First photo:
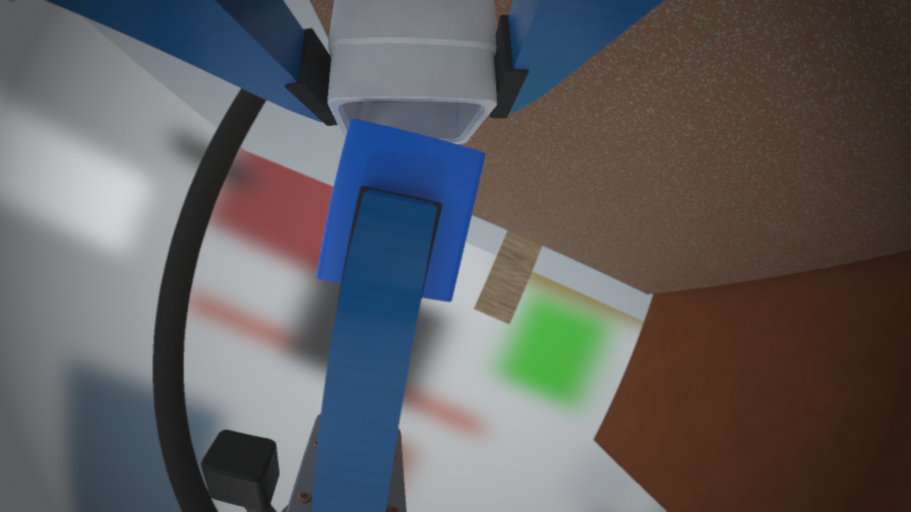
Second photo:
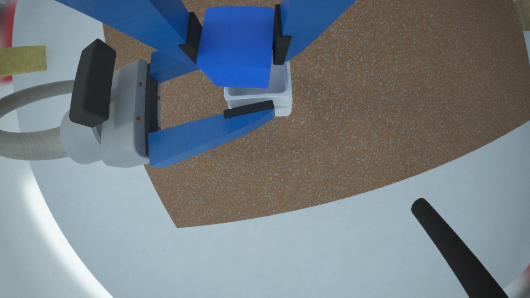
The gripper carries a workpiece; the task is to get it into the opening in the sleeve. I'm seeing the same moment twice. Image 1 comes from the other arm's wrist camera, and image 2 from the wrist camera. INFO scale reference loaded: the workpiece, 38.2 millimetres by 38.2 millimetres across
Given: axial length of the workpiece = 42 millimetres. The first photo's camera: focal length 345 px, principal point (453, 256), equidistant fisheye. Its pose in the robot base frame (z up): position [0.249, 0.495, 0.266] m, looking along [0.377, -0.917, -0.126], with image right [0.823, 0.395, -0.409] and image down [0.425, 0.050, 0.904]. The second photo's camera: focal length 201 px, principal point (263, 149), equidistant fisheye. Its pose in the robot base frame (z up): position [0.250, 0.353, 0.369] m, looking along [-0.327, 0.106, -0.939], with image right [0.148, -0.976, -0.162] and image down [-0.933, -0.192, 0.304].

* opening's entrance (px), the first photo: (409, 125)
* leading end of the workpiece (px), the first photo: (410, 146)
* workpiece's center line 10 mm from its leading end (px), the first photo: (403, 176)
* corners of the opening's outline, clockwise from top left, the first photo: (340, 104), (484, 105), (458, 142), (355, 142)
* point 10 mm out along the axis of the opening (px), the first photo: (409, 152)
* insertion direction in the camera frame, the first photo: [-0.02, -1.00, -0.06]
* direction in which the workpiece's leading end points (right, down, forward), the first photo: [0.22, -0.97, -0.09]
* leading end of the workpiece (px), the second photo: (243, 62)
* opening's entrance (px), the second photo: (257, 68)
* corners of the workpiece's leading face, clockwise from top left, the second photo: (220, 38), (271, 40), (268, 88), (214, 86)
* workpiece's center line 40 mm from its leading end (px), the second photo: (236, 36)
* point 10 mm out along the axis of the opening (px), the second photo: (255, 61)
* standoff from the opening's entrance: 10.0 mm
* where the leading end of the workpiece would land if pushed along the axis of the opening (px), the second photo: (245, 69)
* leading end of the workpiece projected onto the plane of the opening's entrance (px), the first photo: (411, 116)

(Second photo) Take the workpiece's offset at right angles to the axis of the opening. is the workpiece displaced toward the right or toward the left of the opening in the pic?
toward the left

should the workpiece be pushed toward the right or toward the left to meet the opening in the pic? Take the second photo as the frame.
toward the right

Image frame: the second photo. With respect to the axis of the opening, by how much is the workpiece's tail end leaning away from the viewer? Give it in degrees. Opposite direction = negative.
-14.0

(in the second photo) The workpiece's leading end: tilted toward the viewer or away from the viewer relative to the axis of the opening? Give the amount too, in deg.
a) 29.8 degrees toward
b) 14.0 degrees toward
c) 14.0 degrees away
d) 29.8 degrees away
c

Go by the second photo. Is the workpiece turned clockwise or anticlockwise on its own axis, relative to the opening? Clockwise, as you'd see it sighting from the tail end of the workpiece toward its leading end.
clockwise

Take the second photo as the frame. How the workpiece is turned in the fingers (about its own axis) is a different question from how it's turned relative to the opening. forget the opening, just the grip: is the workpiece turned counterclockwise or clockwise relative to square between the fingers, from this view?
clockwise

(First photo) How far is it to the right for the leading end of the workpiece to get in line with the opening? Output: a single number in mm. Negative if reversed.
-0.4
